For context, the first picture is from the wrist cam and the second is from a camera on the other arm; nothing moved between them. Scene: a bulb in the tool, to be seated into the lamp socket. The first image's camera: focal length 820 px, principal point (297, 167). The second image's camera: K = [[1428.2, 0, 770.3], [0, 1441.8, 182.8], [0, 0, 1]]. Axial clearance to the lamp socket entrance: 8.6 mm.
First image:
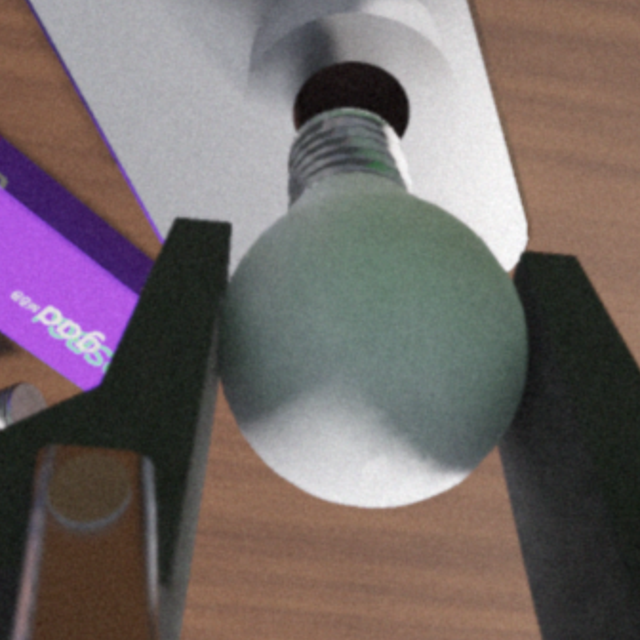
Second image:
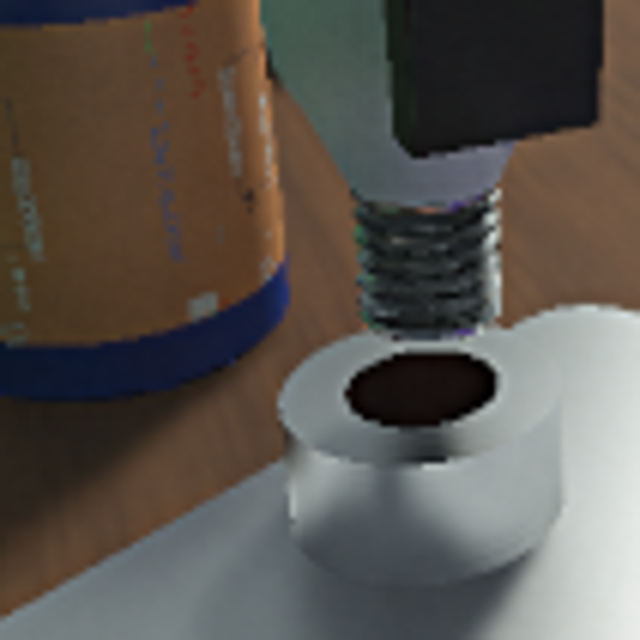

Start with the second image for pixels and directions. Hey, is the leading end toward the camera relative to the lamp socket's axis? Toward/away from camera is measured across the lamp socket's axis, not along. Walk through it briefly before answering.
The second image: leading end at (431, 313), lamp socket at (422, 386)
The first image: leading end at (344, 155), lamp socket at (351, 115)
Let g be the gap along the axis, d the offset away from the second image's camera, and s the offset to the right in the second image
s ≈ 1.3 mm
In the second image it looks 7.0 mm out along the axis: 0.86 g + 0.51 d = 7.0
In the first image it looks -1.3 mm across the axis (right is positive): 0.87 d - 0.49 s = -1.3
Solving: g = 8.6 mm, d = -0.8 mm
Answer: Yes
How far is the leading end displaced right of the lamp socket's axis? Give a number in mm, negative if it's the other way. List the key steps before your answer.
Leading end at (431, 313), lamp socket at (422, 386)
Gap along the axis ≈ 8.6 mm
Pushed straight in, it lands at (436, 389)
Its miss has a component of 13.2 px right
Scale that way ≈ 10.18 px/mm
Offset = 13.2 / 10.18 = 1.3 mm
Answer: 1.3
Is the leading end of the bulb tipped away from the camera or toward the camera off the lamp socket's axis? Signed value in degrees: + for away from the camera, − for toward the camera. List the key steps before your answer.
If it were straight, the bulb would be seen about 62° from end-on
It's seen about 65° from end-on
Its tail end leans 65 - 62 = 3° away from the camera, so its leading end points toward the camera
Answer: -3
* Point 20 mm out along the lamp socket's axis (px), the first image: (359, 203)
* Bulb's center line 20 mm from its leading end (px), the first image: (358, 264)
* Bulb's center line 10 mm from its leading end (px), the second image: (426, 218)
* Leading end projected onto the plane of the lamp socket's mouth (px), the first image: (341, 121)
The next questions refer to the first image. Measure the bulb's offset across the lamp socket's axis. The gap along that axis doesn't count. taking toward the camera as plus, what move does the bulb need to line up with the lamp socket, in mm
+0.8 mm
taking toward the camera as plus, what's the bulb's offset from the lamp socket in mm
-0.8 mm
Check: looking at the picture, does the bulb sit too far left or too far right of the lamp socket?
Too far left
